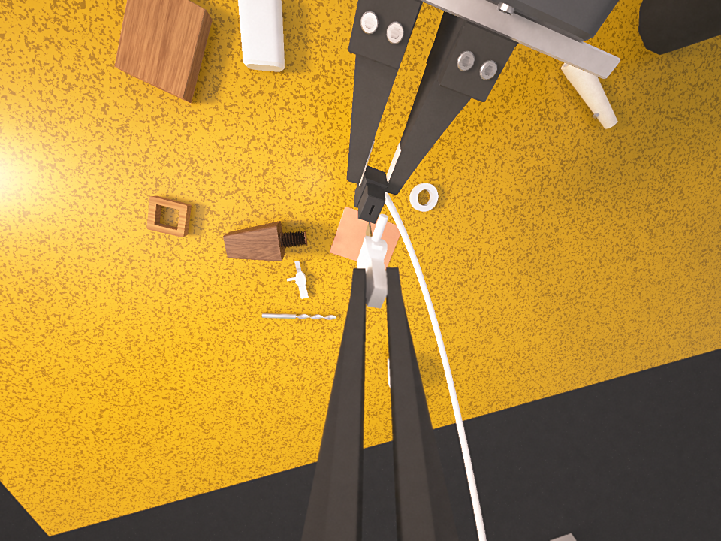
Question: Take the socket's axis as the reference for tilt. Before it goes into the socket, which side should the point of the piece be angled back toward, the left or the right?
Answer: It should be angled back toward the right.
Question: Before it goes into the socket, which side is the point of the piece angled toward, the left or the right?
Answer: It's angled toward the left.
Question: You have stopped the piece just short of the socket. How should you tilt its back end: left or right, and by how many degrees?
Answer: Left, 3°
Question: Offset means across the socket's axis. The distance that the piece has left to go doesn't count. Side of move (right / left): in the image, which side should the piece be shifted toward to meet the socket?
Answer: Right
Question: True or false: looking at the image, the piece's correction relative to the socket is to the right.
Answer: True
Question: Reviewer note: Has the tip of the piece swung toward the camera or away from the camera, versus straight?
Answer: The tip has swung 3° away from the camera.
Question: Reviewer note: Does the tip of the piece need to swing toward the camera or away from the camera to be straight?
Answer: The tip needs to swing 3° toward the camera.
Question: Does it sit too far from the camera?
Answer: No.
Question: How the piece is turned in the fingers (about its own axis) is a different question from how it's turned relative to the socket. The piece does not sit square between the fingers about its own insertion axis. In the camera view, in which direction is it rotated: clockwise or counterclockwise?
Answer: Clockwise
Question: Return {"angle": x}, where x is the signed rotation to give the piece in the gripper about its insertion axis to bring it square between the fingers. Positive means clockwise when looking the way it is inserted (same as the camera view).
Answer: {"angle": -18}
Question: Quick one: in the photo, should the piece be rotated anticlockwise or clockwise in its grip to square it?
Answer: It should be rotated anticlockwise in its grip.
